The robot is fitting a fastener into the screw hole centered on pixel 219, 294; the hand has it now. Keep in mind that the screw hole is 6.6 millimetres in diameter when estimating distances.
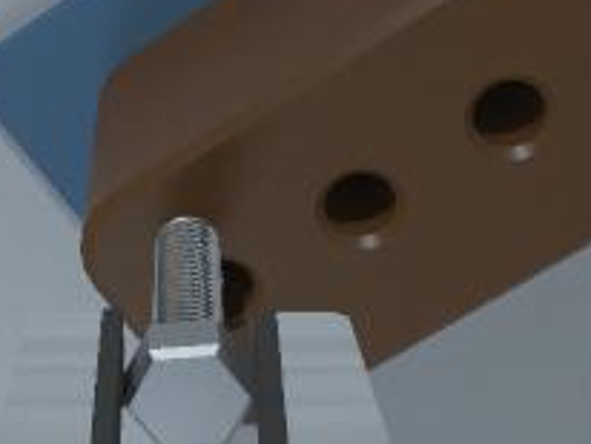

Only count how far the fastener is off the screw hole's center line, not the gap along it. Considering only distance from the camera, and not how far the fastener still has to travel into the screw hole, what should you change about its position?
Move it farther from the camera
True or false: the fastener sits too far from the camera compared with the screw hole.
False
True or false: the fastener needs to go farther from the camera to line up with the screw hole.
True
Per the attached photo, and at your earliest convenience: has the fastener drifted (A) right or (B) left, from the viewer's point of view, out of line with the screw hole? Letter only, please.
B
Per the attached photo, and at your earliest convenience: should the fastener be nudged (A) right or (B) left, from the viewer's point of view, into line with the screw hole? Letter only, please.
A
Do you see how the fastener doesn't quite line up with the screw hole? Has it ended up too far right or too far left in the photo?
It's ended up too far left.
